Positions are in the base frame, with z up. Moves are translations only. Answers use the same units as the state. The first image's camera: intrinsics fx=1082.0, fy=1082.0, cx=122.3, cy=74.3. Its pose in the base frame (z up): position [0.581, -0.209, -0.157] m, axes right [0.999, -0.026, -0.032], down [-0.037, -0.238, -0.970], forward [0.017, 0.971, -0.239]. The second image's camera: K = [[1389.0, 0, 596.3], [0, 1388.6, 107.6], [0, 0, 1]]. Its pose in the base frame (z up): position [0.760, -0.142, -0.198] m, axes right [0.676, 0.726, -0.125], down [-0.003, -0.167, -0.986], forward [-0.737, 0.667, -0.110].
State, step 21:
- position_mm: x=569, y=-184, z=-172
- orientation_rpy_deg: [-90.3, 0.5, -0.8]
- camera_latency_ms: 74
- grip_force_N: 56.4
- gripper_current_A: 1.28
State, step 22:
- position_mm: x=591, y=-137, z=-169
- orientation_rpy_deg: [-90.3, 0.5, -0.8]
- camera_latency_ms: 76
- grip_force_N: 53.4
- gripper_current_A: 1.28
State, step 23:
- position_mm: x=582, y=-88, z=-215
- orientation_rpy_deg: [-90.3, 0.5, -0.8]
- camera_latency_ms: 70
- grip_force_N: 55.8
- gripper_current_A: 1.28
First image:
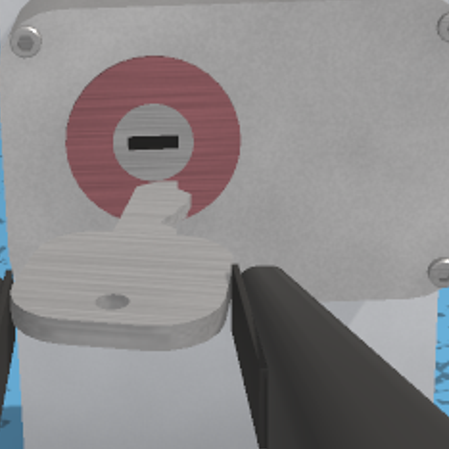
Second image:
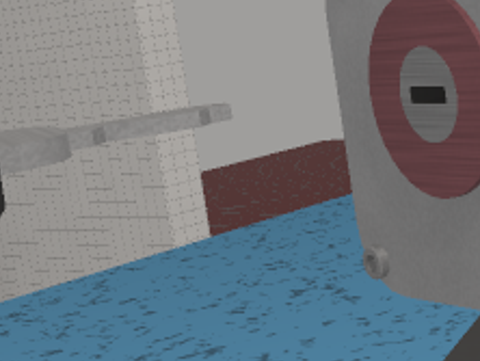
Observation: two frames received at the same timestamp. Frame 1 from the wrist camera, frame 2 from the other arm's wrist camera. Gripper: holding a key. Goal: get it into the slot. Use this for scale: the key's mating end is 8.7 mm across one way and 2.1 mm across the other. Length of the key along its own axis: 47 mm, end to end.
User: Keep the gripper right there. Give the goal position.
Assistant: x=582, y=-88, z=-215
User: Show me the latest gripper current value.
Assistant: 1.28 A
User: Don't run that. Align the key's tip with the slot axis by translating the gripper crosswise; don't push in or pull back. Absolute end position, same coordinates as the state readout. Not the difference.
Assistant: x=581, y=-88, z=-218
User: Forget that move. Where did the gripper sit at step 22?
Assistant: x=591, y=-137, z=-169
